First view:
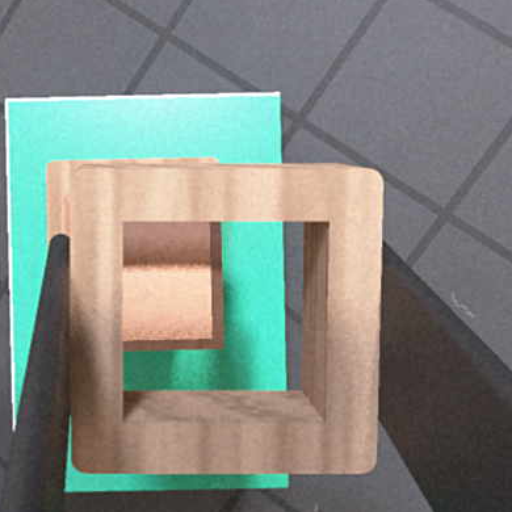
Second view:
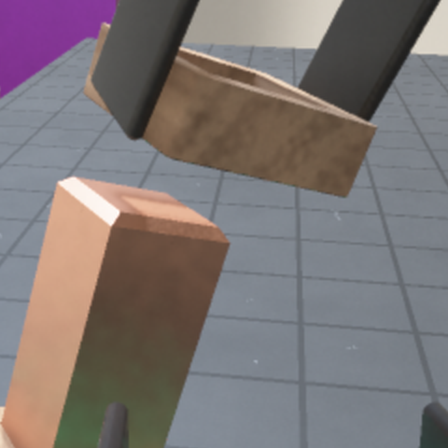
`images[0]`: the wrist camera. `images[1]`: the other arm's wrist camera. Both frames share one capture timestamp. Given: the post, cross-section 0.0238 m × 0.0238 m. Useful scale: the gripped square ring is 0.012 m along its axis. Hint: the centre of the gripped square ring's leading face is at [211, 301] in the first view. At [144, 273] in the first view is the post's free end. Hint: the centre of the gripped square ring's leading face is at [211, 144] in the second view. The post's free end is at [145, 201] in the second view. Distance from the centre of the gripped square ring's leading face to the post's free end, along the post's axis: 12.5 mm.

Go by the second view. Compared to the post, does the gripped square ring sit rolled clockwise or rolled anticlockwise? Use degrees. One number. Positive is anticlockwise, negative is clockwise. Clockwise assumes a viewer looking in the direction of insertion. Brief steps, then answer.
Across its leading end, its midline runs from [119, 122] to [292, 163]
Matched to the post, that would run from [120, 122] to [291, 163]
So it's rolled about 1° clockwise
Answer: -1
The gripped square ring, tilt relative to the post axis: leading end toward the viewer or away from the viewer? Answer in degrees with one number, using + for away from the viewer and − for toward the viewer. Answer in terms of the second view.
3
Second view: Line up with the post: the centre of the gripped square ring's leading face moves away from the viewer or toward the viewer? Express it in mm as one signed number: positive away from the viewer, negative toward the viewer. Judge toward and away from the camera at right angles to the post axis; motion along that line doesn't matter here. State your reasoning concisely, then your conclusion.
Leading end at [211, 144], post at [145, 201]
Gap along the axis ≈ 12.5 mm
Pushed straight on, it lands at [191, 212]
Its miss has a component of 2.8 px away from the viewer
Scale that way ≈ 1.1 px/mm
Offset = 2.8 / 1.1 = 2.5 mm
Answer: -2.5
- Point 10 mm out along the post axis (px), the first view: [147, 282]
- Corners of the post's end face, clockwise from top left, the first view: [76, 209], [209, 206], [212, 338], [79, 341]
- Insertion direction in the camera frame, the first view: [0.01, -0.01, 1.00]
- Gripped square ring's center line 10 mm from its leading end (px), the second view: [231, 87]
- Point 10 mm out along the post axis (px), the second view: [160, 146]
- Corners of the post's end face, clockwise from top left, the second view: [73, 176], [166, 193], [218, 227], [120, 211]
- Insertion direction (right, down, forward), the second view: [-0.28, 0.89, 0.36]
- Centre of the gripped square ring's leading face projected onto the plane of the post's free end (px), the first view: [201, 288]
